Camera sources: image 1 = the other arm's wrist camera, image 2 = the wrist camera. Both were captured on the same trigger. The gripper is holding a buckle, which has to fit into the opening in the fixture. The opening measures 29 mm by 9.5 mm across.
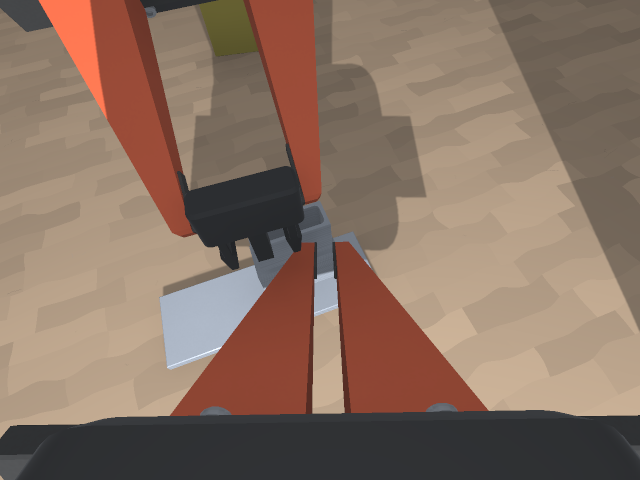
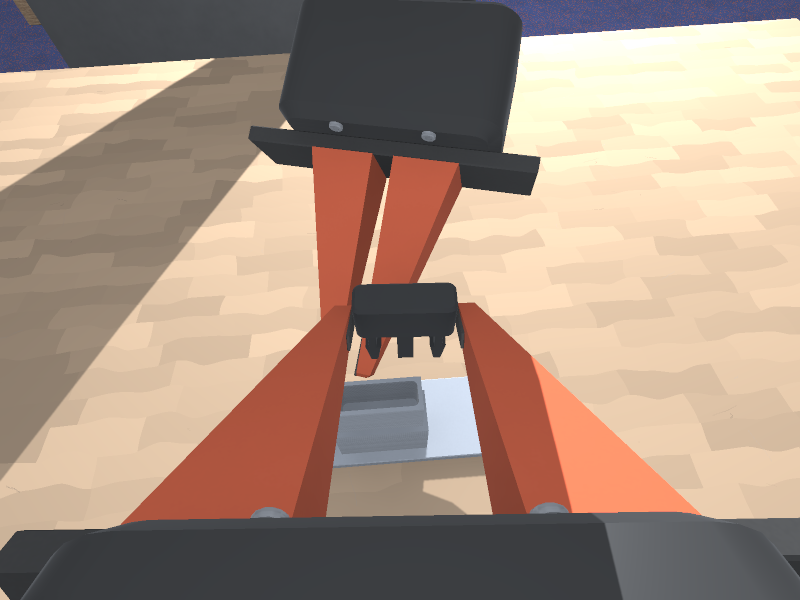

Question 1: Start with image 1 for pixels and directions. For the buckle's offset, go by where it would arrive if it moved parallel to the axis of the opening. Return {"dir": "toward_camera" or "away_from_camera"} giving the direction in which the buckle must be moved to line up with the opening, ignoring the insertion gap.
{"dir": "away_from_camera"}

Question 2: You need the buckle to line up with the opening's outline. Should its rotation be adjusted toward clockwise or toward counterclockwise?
It should be adjusted toward counterclockwise.

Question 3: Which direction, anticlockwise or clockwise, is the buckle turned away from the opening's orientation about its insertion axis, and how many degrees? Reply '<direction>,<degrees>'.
clockwise,3.5

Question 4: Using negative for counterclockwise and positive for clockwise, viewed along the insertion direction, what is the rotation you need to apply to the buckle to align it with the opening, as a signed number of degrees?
-3.5°

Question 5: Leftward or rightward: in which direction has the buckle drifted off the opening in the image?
Leftward
